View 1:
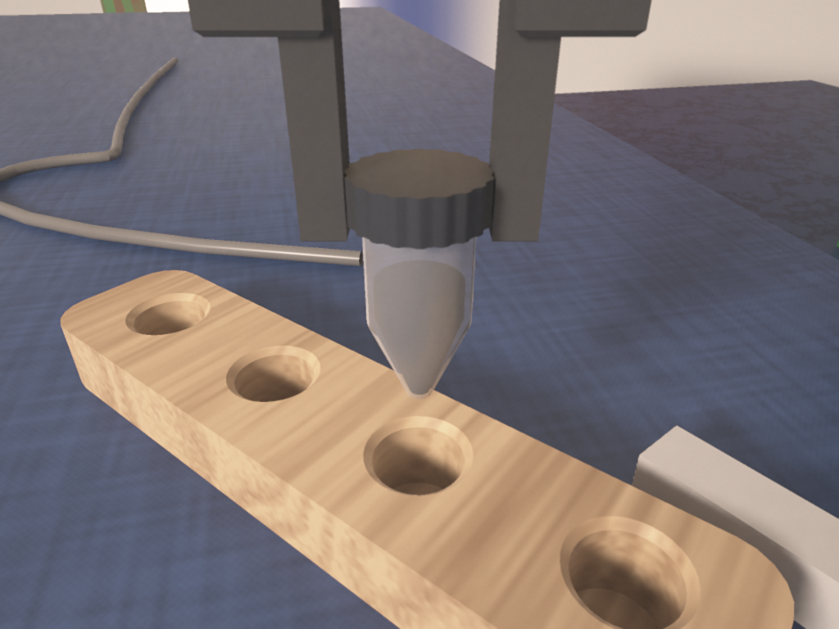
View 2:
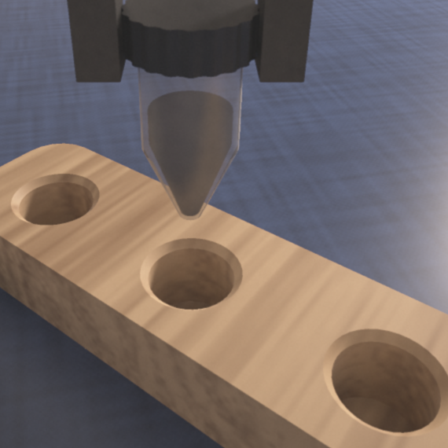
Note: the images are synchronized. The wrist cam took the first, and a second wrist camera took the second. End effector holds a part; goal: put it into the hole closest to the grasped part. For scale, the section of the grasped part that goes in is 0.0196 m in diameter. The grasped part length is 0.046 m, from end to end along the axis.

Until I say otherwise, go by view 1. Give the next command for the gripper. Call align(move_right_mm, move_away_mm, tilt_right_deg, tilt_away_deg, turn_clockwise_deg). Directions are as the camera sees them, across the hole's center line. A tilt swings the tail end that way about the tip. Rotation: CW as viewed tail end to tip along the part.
align(-0.3, 0.0, 0, 0, 0)
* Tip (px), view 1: (419, 391)
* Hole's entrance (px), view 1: (418, 452)
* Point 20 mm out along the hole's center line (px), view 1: (418, 379)
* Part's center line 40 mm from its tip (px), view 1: (419, 203)
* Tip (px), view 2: (190, 213)
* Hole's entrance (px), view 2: (191, 271)
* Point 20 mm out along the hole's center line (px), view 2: (191, 202)
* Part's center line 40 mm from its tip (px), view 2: (190, 37)
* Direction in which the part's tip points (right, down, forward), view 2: [0.00, 0.85, 0.53]
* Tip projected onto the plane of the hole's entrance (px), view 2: (190, 271)
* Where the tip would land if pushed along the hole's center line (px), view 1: (419, 452)
